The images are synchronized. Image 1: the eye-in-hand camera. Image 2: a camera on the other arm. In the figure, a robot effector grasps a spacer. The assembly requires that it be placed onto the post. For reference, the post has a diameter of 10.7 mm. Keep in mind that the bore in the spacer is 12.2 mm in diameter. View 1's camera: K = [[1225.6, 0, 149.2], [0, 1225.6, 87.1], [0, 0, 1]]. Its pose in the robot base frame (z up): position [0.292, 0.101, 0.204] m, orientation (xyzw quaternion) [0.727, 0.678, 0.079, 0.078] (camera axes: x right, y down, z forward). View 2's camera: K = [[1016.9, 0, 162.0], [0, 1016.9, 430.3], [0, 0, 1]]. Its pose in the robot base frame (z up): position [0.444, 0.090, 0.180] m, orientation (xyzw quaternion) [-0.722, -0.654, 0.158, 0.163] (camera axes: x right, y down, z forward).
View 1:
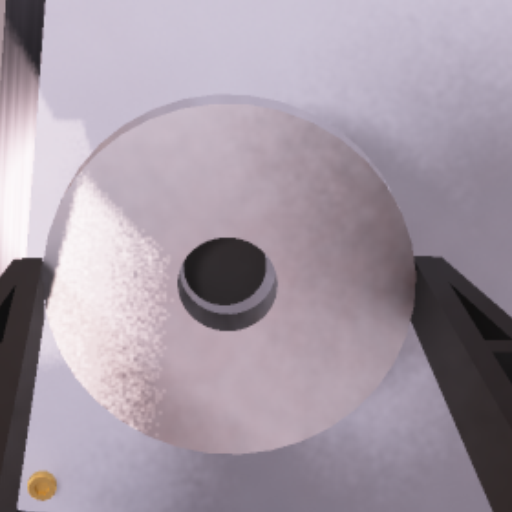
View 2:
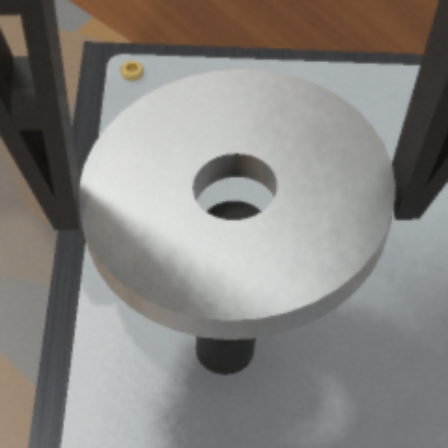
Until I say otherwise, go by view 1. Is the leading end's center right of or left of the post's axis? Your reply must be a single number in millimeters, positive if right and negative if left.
+0.2
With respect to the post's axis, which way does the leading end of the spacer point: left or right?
right
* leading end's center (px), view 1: [227, 268]
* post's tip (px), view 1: [225, 266]
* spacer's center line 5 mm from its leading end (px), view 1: [227, 283]
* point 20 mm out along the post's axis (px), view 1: [237, 330]
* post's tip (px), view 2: [234, 228]
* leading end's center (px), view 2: [235, 209]
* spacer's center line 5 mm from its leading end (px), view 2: [234, 187]
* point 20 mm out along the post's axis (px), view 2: [241, 135]
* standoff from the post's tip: 3.3 mm
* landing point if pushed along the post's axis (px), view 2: [234, 223]
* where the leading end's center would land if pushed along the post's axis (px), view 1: [225, 259]
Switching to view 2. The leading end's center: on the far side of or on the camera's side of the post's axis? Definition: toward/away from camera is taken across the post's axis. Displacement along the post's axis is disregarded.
far side
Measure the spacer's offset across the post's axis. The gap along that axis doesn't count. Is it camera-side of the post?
No.
